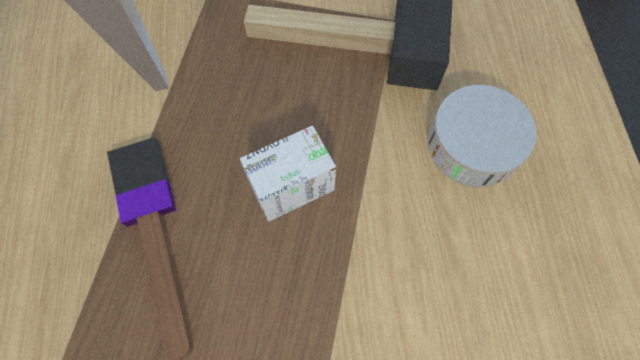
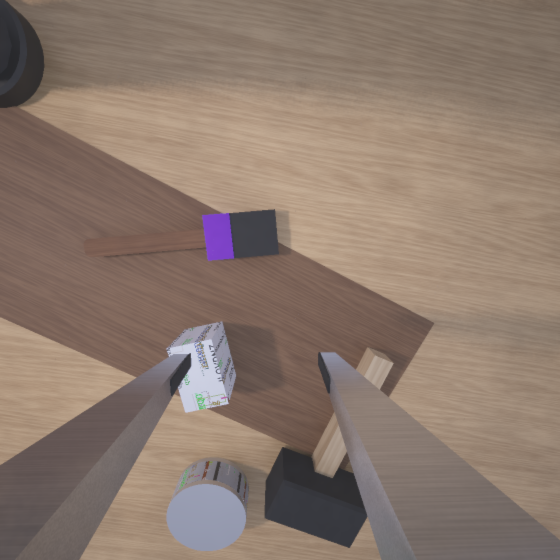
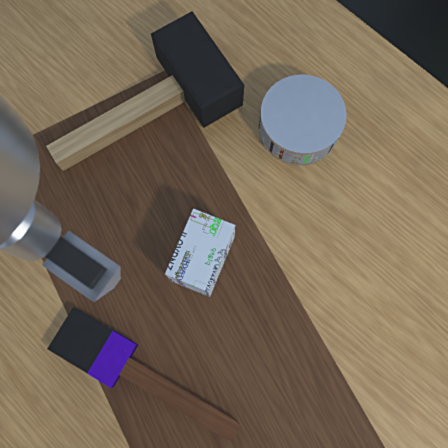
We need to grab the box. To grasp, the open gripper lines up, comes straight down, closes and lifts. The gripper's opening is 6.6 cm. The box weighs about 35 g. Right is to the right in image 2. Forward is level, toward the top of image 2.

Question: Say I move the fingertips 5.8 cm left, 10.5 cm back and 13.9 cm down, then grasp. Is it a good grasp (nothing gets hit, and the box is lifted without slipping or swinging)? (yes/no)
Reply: no

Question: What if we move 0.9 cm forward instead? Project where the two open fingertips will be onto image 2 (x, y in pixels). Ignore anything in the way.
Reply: (190, 343) and (318, 342)

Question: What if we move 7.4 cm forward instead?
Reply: (183, 213) and (321, 213)

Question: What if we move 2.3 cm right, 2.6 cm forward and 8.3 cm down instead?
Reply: (249, 283) and (330, 282)

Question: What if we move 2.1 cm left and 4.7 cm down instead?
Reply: (181, 329) and (277, 328)
